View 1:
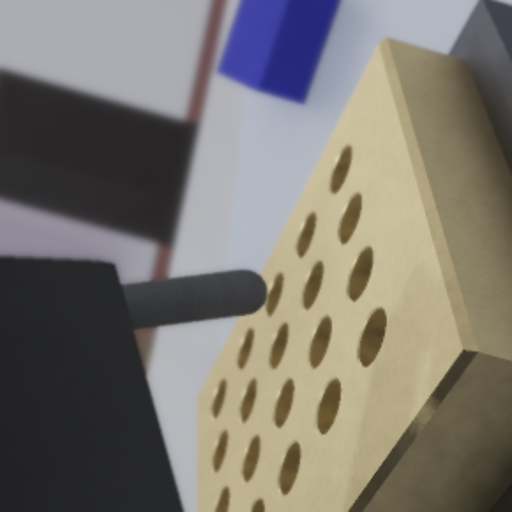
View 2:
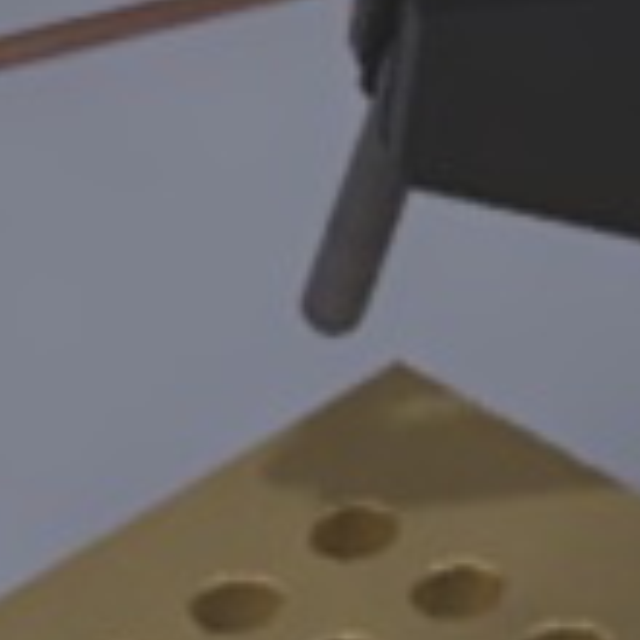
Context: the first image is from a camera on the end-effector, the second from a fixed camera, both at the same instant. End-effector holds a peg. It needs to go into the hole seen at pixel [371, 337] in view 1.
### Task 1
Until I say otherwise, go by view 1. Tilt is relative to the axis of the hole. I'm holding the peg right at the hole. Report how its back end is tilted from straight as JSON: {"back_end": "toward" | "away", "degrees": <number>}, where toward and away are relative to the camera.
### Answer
{"back_end": "toward", "degrees": 10}
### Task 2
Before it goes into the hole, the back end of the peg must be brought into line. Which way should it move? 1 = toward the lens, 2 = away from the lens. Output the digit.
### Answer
2
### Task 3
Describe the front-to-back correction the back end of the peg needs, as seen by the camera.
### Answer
Leaning away from the camera
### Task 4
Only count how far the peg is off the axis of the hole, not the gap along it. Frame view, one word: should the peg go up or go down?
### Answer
down
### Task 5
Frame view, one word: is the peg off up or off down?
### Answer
up
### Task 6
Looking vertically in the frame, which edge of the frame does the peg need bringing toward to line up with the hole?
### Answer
The bottom edge
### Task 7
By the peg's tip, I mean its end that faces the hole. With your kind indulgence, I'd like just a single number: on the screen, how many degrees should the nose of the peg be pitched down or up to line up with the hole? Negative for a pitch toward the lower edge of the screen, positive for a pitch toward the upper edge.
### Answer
-22°
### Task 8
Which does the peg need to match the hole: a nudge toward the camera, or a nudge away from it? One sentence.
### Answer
It needs a nudge away from the camera.
